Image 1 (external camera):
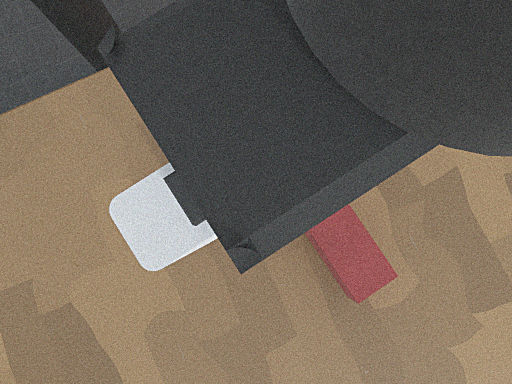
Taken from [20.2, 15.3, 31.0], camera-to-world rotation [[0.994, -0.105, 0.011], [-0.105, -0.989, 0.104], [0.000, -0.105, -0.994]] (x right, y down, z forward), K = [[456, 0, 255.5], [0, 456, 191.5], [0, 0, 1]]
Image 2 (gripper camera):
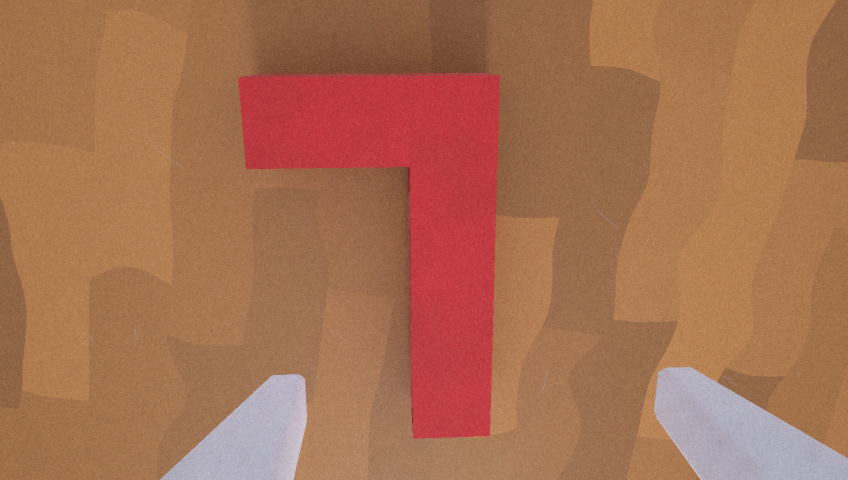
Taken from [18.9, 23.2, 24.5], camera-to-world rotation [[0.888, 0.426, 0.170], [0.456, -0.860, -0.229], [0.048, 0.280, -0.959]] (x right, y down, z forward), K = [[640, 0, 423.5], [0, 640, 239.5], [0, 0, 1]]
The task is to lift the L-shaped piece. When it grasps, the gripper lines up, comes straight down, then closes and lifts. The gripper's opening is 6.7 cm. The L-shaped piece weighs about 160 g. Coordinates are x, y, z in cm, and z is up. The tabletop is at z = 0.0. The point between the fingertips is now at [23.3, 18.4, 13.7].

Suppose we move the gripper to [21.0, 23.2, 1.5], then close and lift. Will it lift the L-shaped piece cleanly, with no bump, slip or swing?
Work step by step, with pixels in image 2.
Open fingertips: [348, 81] and [539, 81]
Their height above the table: 1.5 cm
Way in: a finger hits the L-shaped piece at [345, 97].
Answer: No
